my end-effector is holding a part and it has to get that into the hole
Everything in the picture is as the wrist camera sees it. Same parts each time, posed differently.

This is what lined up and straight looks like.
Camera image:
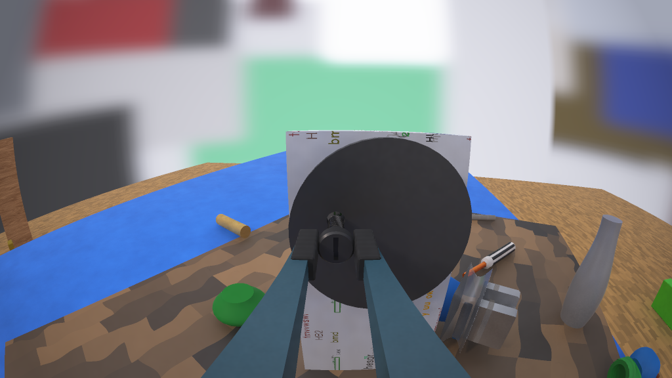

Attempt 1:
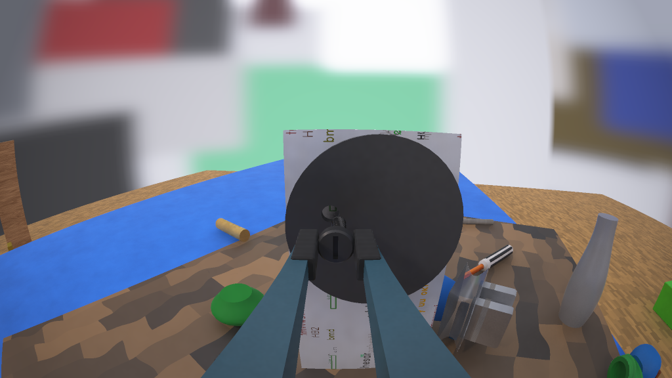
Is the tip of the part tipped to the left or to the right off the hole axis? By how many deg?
right, 3 degrees

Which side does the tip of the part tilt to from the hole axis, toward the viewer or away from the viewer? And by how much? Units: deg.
away, 1 degree

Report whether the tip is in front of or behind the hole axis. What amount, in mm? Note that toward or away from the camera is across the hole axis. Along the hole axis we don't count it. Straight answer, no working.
behind, 2 mm

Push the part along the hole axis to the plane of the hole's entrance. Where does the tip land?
(338, 218)

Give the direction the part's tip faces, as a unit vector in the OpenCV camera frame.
[0.05, -0.21, 0.98]

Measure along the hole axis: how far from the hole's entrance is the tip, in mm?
6 mm

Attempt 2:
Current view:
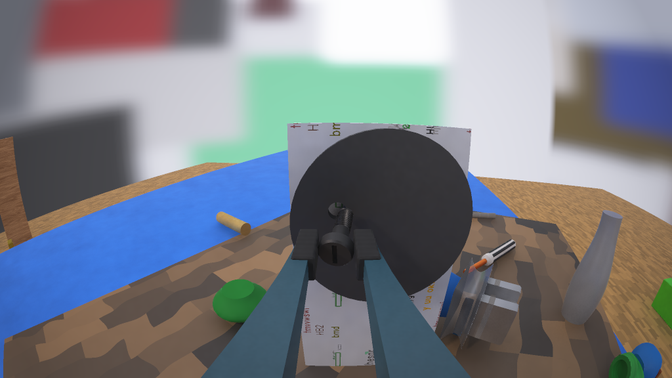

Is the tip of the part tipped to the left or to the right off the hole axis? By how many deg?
right, 12 degrees

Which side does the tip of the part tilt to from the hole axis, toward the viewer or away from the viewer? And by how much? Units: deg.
toward, 15 degrees

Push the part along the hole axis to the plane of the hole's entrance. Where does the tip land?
(345, 210)

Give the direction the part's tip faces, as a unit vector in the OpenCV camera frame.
[0.19, -0.50, 0.85]

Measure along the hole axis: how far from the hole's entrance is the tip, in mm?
4 mm

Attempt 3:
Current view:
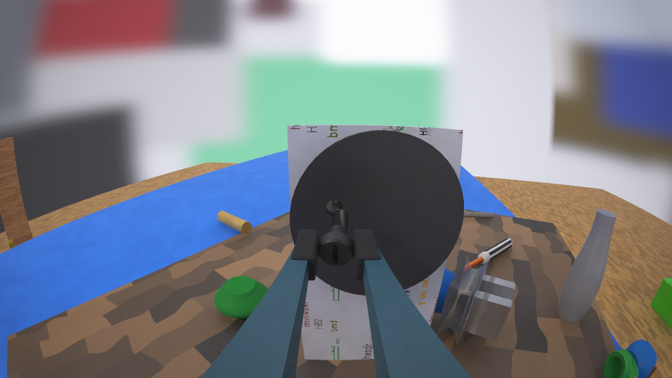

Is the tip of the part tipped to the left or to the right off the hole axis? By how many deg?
right, 5 degrees

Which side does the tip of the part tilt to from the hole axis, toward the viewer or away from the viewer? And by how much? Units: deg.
toward, 13 degrees

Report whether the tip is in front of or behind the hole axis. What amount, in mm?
in front, 1 mm

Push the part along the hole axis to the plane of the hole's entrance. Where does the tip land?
(340, 206)

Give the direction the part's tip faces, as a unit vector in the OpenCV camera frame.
[0.09, -0.48, 0.88]

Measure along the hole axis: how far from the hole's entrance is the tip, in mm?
9 mm

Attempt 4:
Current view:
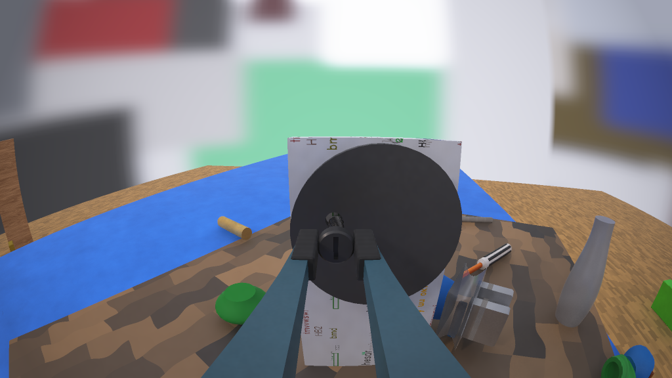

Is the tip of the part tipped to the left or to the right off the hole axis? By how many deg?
0 degrees

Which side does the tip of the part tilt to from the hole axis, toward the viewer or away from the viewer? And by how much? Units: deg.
away, 1 degree

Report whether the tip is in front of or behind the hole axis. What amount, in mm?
in front, 3 mm

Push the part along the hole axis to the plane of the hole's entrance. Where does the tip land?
(335, 214)

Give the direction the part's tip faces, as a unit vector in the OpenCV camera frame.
[0.00, -0.24, 0.97]

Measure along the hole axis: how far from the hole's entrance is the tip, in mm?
9 mm

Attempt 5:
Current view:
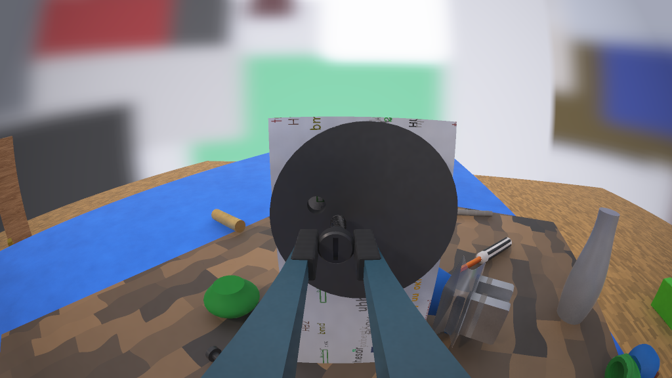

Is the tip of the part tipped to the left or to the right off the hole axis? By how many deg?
right, 3 degrees

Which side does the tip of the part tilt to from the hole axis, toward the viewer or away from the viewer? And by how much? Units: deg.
0 degrees

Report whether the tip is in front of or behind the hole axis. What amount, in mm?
behind, 5 mm

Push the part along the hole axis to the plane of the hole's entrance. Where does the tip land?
(338, 219)

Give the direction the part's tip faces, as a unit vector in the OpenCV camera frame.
[0.05, -0.27, 0.96]

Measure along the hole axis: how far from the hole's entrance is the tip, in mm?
3 mm

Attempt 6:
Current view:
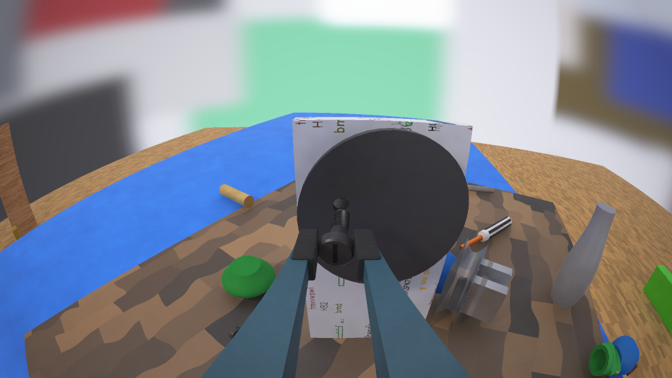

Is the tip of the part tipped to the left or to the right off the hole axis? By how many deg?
right, 7 degrees

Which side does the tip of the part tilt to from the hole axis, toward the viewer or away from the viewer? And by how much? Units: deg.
toward, 4 degrees

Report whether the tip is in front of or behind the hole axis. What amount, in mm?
in front, 1 mm

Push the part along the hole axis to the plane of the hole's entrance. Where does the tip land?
(341, 203)

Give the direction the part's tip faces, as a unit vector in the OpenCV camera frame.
[0.12, -0.46, 0.88]

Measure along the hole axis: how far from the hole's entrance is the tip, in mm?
10 mm

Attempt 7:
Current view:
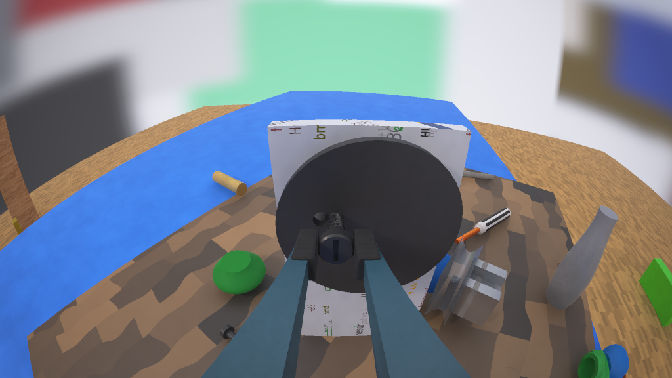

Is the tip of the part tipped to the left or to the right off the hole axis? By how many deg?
0 degrees

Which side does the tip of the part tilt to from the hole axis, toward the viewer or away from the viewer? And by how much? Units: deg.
away, 10 degrees

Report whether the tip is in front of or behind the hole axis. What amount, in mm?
in front, 1 mm

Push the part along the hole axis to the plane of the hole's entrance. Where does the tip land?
(335, 218)

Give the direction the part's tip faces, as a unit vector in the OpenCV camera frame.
[0.00, -0.34, 0.94]

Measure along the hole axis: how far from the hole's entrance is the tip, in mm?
1 mm
